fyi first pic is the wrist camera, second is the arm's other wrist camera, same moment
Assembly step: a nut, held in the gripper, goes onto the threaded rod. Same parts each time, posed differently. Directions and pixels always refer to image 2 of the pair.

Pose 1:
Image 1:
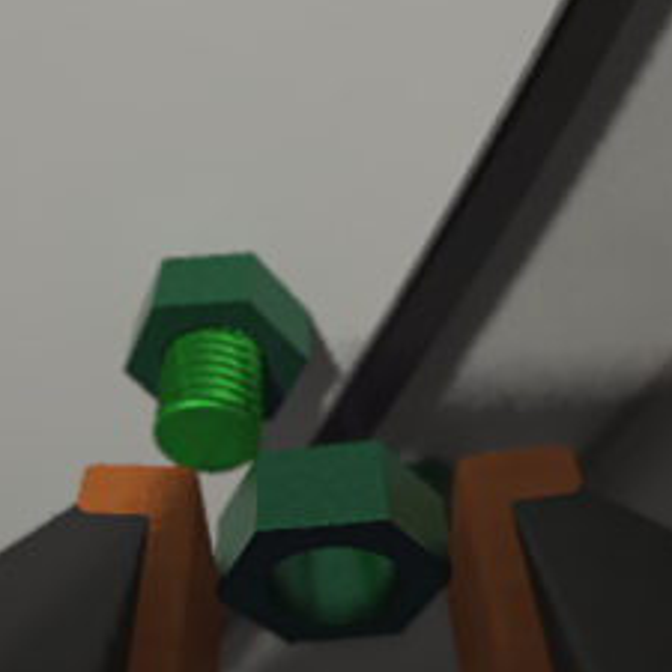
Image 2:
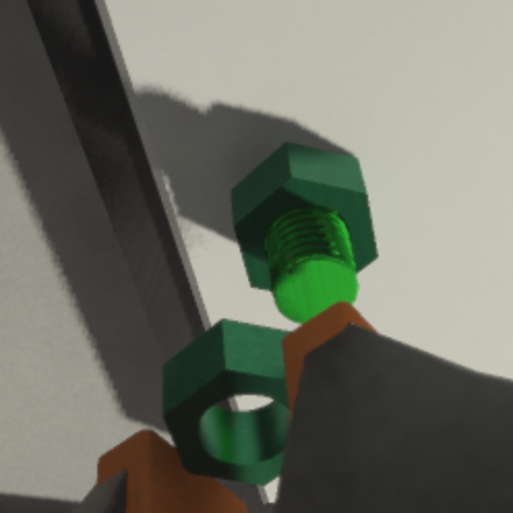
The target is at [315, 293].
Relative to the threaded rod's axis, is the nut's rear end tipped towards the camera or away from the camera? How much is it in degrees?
1 deg away

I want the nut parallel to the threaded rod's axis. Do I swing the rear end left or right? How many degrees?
0 deg
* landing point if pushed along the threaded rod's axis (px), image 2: [238, 336]

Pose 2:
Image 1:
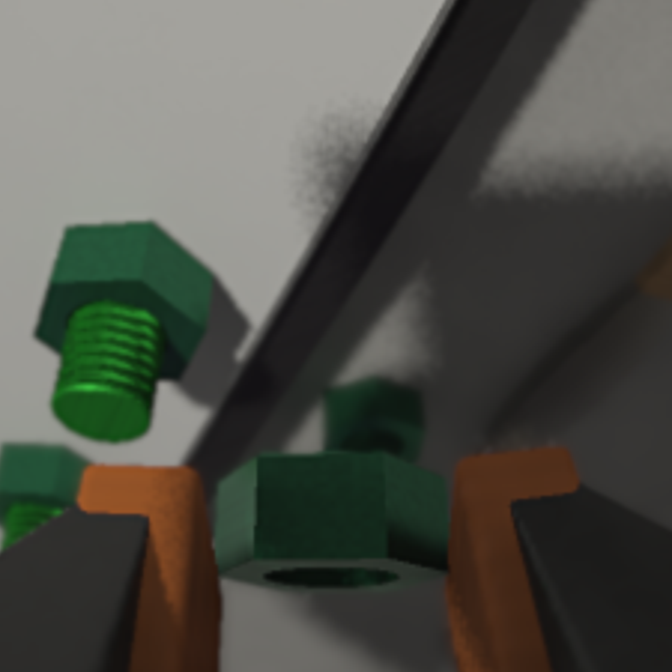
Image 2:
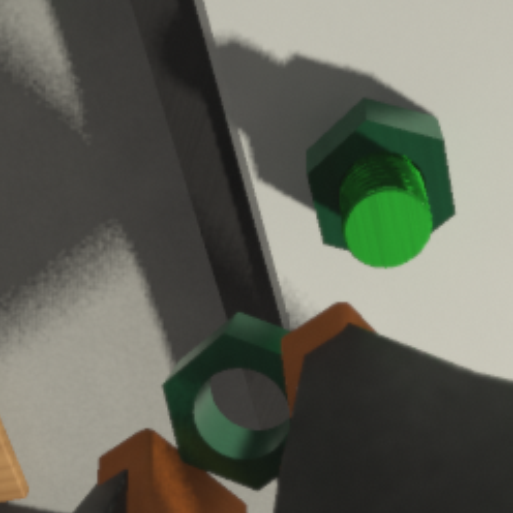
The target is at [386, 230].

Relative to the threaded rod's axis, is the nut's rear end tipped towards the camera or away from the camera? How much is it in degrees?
13 deg towards

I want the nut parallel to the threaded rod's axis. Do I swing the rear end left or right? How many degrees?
7 deg right
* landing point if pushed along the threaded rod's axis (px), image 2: [257, 351]

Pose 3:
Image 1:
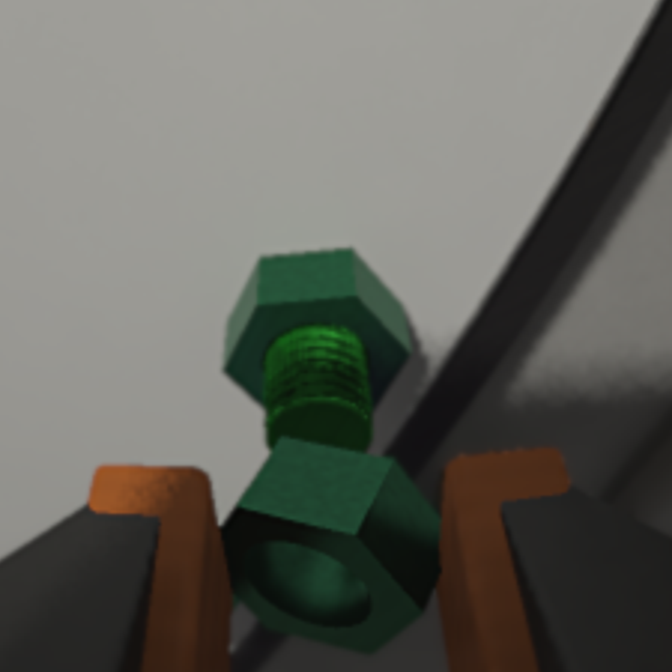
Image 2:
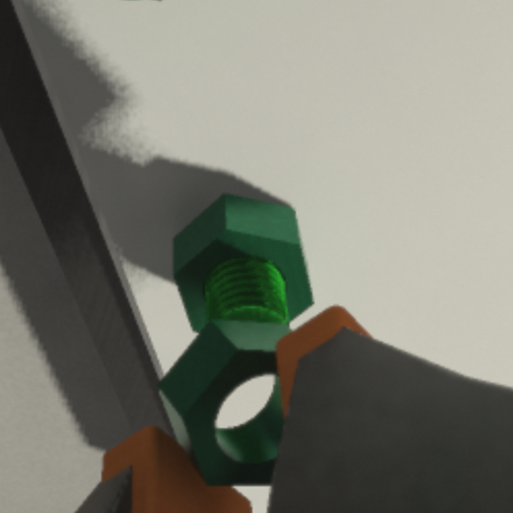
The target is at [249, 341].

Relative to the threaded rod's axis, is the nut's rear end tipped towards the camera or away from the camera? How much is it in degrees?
13 deg towards

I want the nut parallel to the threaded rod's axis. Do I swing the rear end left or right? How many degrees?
20 deg left
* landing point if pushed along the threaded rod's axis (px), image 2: [228, 343]

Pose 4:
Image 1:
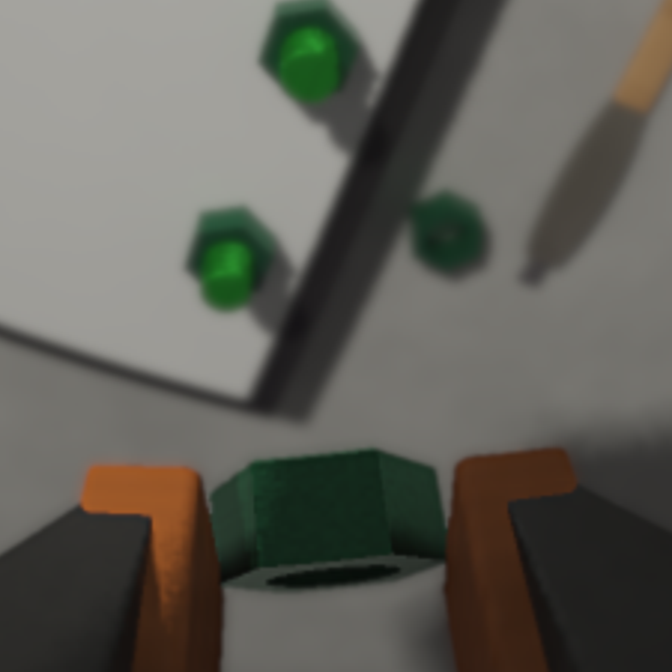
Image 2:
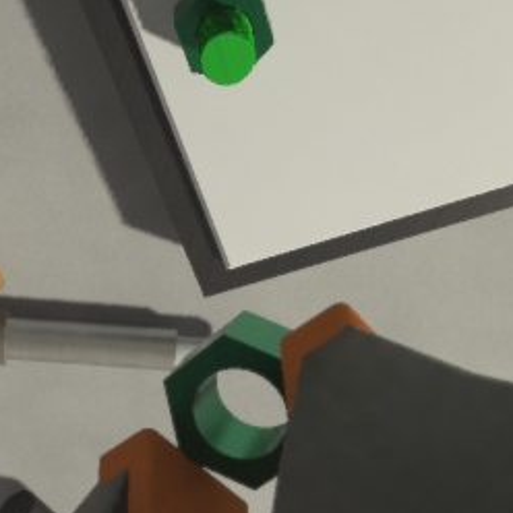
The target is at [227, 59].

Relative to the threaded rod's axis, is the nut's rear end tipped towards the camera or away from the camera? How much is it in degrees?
21 deg towards

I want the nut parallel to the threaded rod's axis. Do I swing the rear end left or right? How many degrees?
17 deg right
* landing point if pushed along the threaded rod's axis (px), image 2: [227, 59]

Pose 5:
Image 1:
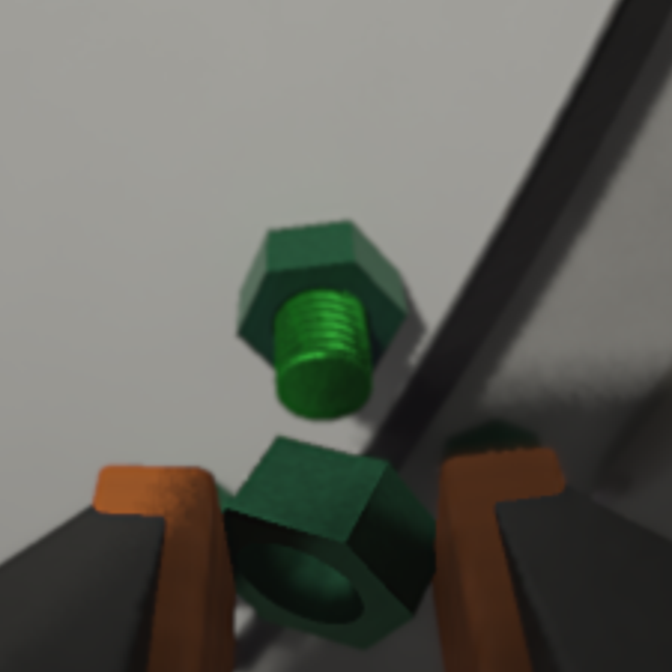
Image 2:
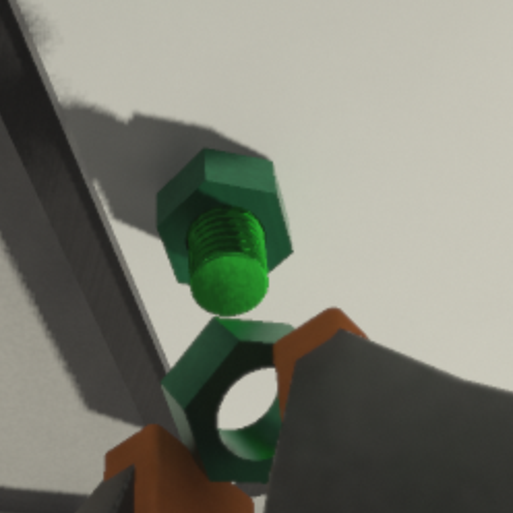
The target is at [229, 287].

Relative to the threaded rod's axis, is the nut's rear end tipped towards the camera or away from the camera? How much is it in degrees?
18 deg towards

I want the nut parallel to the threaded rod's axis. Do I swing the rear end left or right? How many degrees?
19 deg left
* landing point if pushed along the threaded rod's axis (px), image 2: [229, 299]

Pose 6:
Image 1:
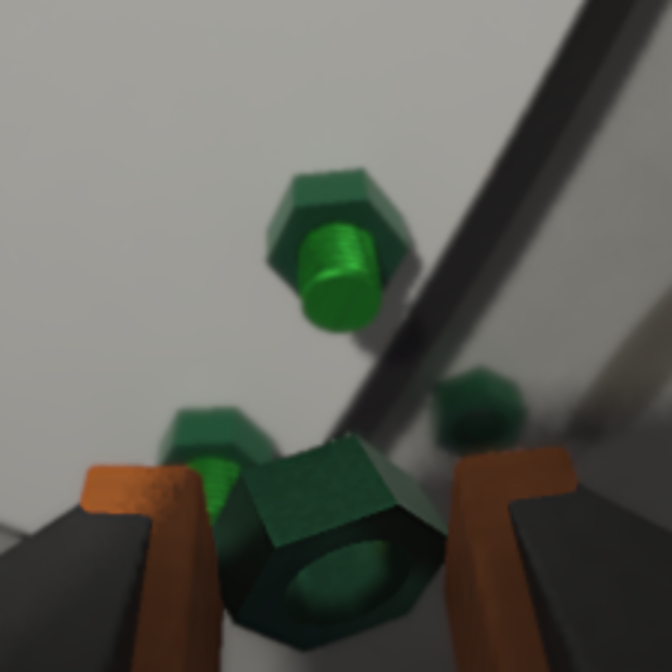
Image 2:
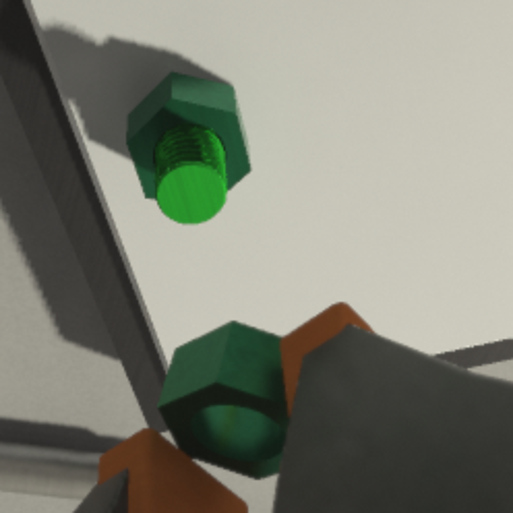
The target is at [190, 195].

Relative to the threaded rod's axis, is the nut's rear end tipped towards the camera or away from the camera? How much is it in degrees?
12 deg away

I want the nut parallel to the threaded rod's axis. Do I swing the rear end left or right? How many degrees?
15 deg right
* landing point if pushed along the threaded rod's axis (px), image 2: [237, 201]
